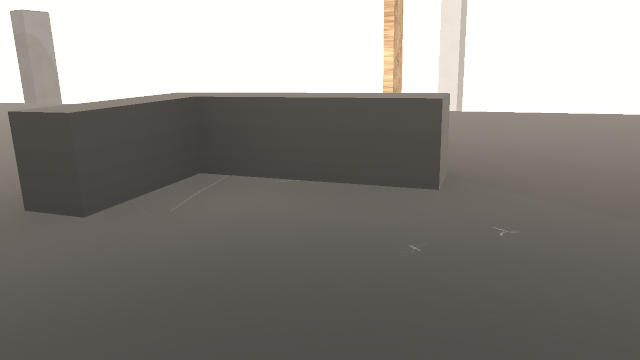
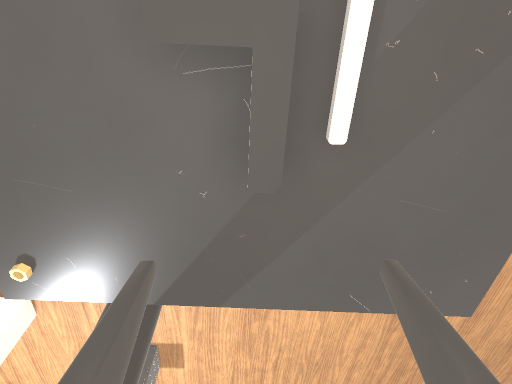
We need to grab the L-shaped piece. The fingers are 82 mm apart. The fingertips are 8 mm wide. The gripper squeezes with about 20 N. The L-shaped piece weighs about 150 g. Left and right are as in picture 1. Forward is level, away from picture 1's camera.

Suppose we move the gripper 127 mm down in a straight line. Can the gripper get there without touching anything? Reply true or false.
true
